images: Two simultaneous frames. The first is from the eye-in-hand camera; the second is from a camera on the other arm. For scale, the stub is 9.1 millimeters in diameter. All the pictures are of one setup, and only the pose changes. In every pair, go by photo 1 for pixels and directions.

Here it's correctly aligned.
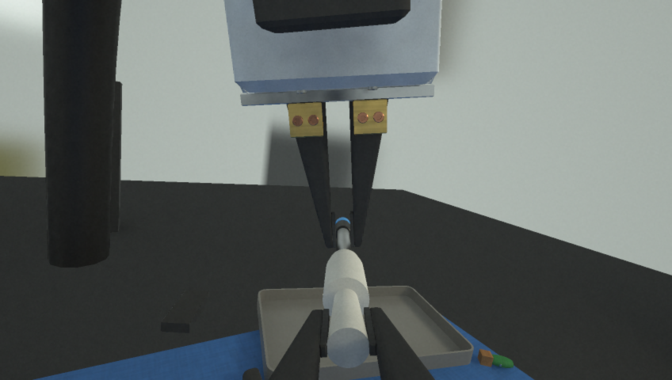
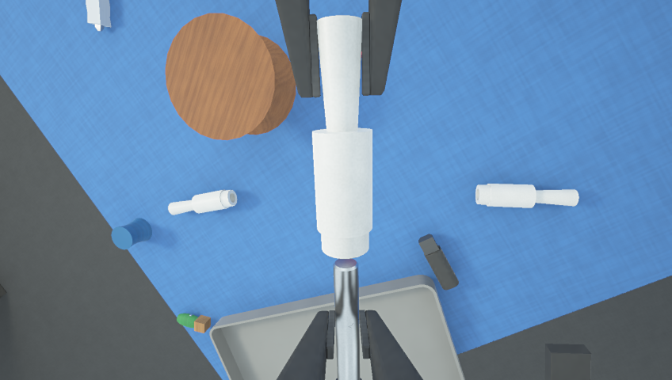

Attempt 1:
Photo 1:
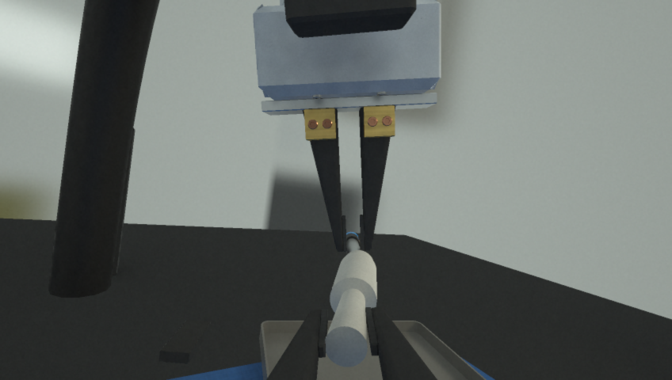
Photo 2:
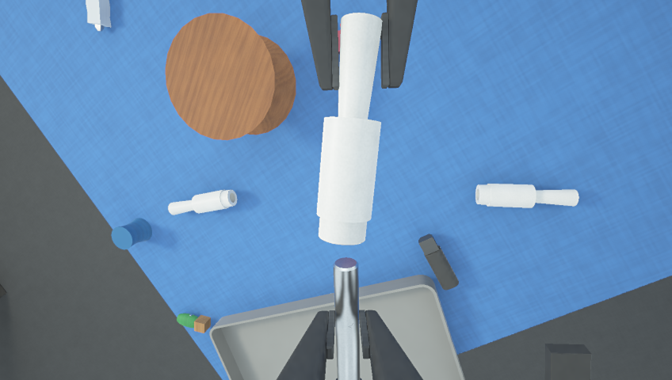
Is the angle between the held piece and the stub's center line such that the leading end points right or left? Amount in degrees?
Right, 6.3°

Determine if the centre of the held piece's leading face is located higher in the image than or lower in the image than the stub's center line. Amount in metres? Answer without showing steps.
Lower, 0.0014 m

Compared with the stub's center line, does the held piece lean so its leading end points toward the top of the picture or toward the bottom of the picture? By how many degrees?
Up, 7.9°
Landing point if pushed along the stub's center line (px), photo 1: (357, 261)
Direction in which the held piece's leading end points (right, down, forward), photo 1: [0.13, -0.11, 0.99]

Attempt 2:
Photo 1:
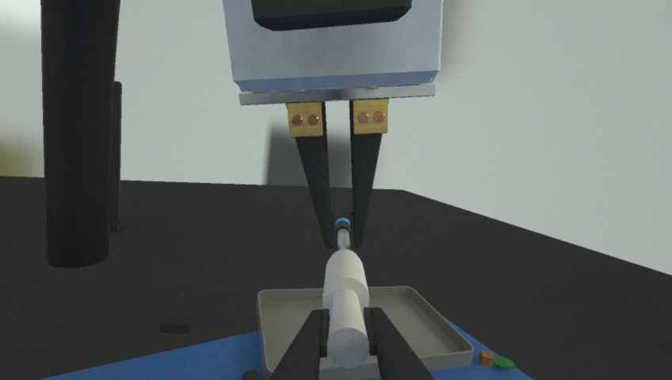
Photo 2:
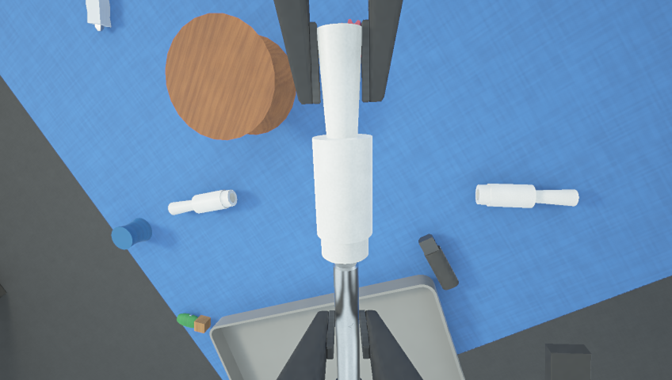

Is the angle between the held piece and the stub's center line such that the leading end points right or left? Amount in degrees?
0.0°

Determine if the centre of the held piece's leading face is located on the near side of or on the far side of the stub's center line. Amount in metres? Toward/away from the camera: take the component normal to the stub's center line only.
0.0000 m

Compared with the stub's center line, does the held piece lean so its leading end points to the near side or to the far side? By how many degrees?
0.0°
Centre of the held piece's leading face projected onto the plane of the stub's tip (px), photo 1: (344, 261)
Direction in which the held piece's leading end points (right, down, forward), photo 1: [0.01, -0.12, 0.99]

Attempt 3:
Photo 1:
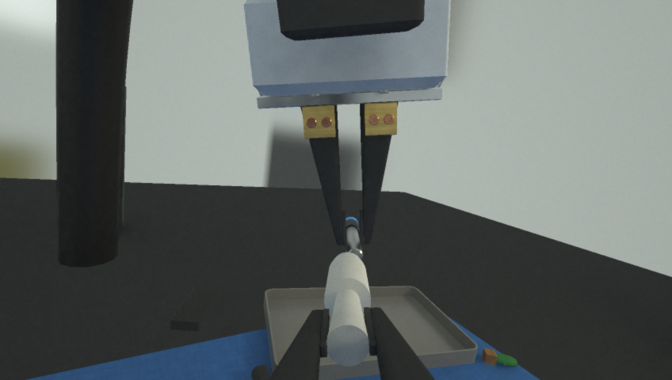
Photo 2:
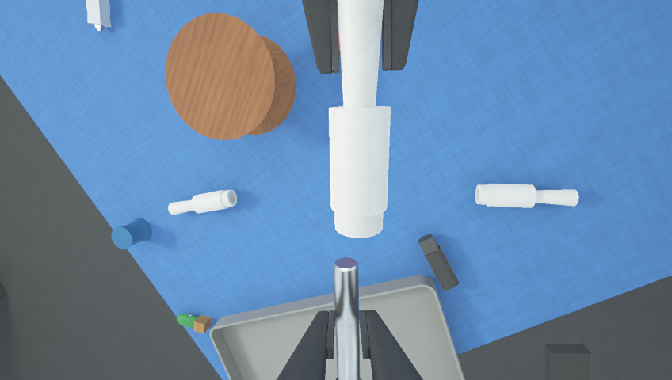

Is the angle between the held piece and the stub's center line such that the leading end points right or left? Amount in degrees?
Right, 0.9°

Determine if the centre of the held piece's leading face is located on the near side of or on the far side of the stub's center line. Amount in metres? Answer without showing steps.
Far side, 0.0011 m

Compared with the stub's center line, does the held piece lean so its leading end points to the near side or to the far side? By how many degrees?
Far side, 1.7°
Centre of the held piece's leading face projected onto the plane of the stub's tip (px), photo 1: (346, 259)
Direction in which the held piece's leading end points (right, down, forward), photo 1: [0.03, -0.09, 1.00]

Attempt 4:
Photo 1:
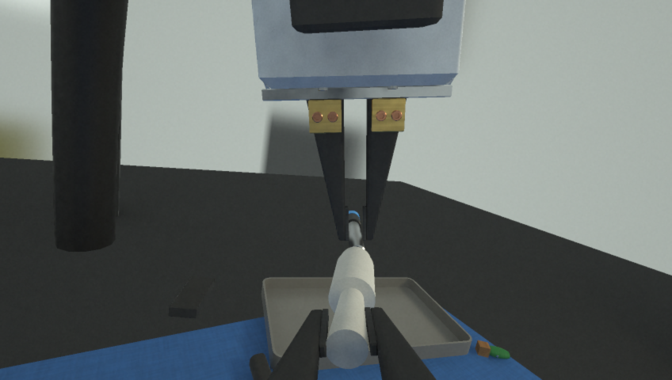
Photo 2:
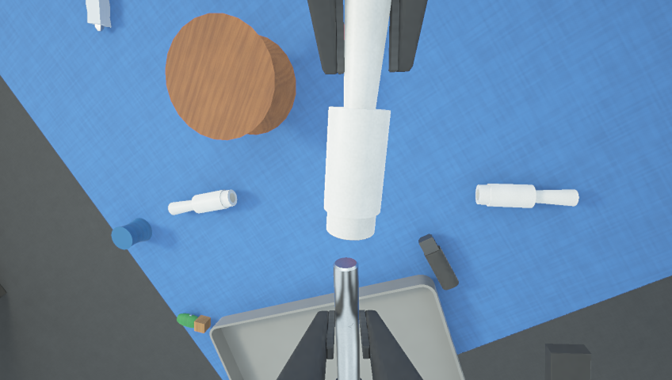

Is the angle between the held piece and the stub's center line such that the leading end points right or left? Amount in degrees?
Right, 5.1°

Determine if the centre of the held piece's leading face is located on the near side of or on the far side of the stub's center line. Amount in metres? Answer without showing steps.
Near side, 0.0003 m

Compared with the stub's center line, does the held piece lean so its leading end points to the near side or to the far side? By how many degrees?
Far side, 1.0°
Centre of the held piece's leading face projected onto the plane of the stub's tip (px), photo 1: (354, 252)
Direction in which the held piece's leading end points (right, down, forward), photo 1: [0.10, -0.15, 0.98]

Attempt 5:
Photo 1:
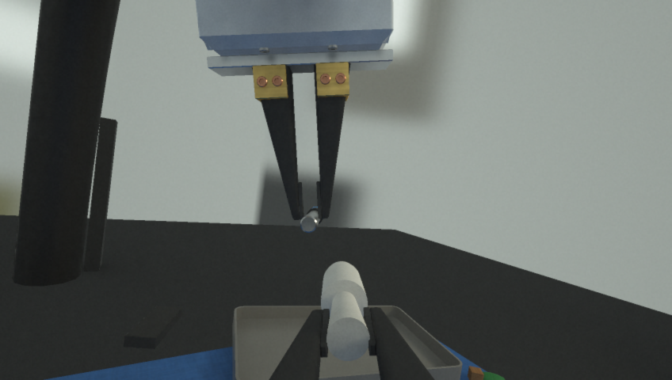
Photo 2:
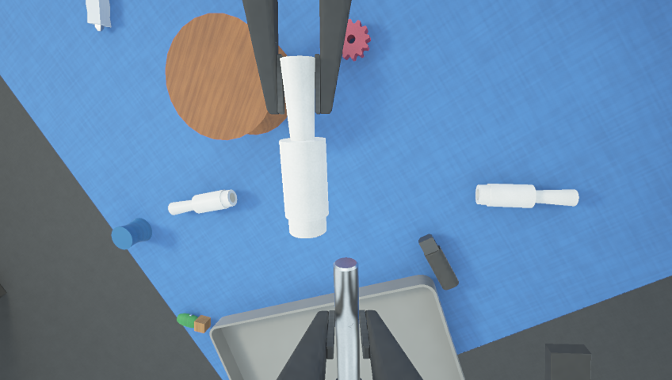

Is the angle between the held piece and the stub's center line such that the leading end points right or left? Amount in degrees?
0.0°

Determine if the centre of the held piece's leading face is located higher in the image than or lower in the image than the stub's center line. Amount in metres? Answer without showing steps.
Lower, 0.0279 m

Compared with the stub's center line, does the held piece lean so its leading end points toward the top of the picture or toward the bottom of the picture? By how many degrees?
0.0°
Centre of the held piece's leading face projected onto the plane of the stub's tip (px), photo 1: (341, 276)
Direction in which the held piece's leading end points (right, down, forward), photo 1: [-0.01, 0.01, 1.00]
